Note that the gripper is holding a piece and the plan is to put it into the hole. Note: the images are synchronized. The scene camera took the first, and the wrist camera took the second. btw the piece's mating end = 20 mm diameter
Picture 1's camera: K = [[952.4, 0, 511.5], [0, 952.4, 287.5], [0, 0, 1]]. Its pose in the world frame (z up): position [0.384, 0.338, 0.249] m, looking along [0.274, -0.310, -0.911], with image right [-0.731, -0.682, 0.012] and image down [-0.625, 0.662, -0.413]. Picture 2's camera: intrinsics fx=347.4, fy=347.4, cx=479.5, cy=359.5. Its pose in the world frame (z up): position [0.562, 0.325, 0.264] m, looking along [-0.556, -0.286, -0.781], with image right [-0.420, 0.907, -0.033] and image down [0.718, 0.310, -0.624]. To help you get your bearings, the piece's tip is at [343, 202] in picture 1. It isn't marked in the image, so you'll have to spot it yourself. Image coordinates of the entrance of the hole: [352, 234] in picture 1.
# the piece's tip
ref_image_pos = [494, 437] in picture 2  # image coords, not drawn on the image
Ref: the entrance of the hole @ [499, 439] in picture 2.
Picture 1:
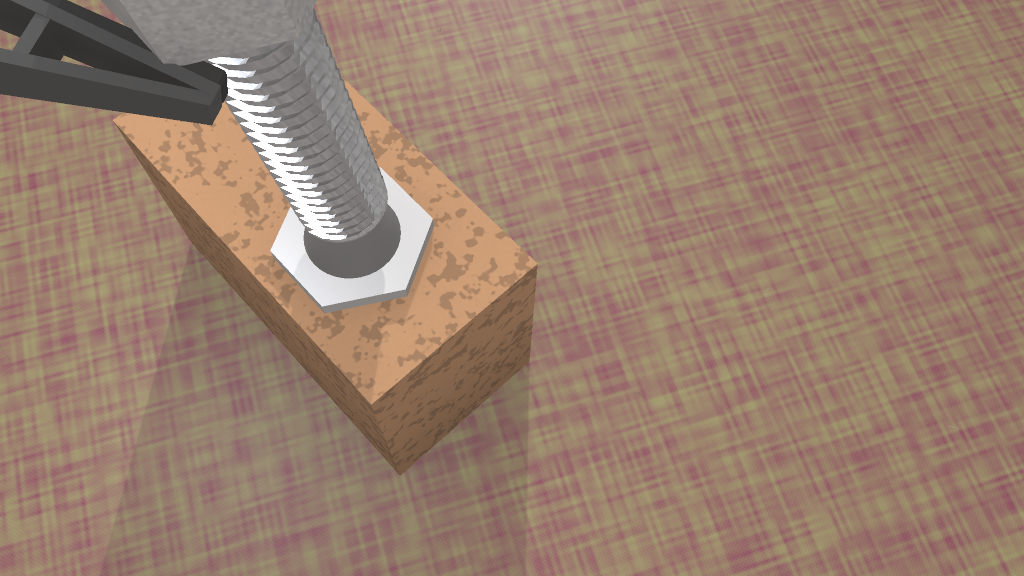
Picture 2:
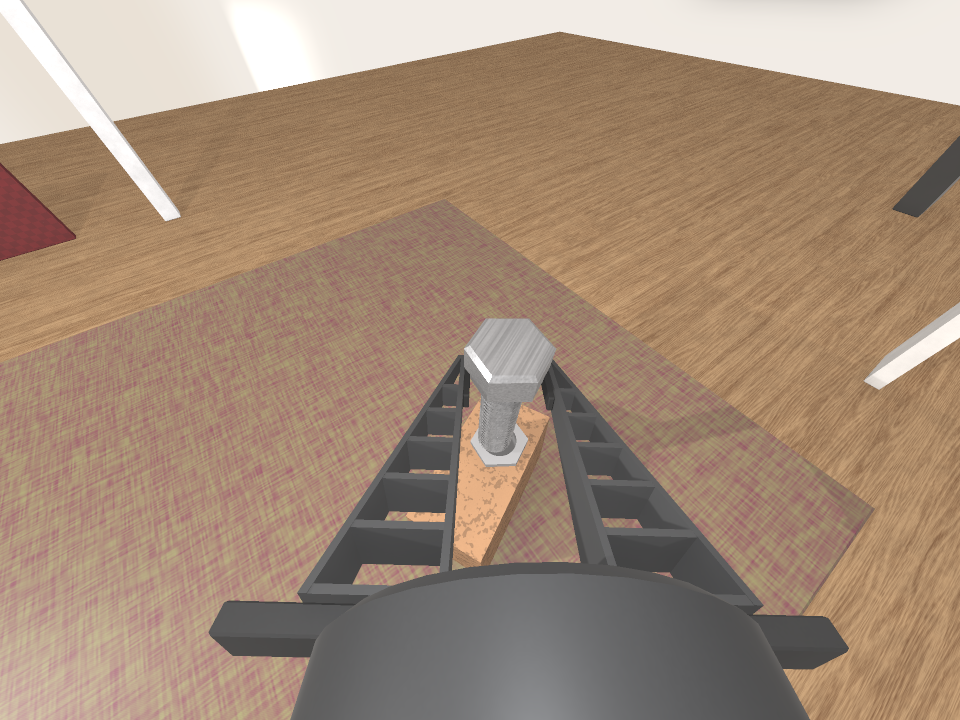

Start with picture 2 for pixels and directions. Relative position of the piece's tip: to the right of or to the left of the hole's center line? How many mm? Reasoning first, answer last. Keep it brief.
Tip at [494, 437], hole at [499, 439]
Gap along the axis ≈ 7.9 mm
Pushed straight in, it lands at [494, 443]
Its miss has a component of 4.7 px to the left
Scale that way ≈ 1.63 px/mm
Offset = 4.7 / 1.63 = 2.9 mm
Answer: Left, 2.9 mm
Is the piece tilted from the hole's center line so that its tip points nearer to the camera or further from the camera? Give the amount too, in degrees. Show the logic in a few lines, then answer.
If it were straight, the piece would be seen about 26° from end-on
It's seen about 23° from end-on
Its top leans 26 - 23 = 3° nearer to the camera, so its tip points further from the camera
Answer: Further, 3°
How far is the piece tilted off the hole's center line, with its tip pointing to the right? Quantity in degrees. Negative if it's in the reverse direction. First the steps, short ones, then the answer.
Tip at [494, 437]
50 mm back along its center line: [501, 396]
If it were straight, that would be at [494, 390]
The difference has a component of 7.4 px to the right
At about 2.09 px/mm, that's 7.4 / 2.09 = 3.5 mm
Its top leans asin(3.5 / 50) = 4° that way, so its tip points to the left
Answer: -4
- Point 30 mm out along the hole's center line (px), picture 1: [329, 160]
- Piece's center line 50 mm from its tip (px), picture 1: [271, 62]
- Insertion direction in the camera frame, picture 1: [-0.01, 0.41, 0.91]
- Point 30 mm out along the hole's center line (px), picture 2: [499, 415]
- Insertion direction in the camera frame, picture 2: [0.03, 0.62, 0.78]
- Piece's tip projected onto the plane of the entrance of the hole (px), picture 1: [348, 220]
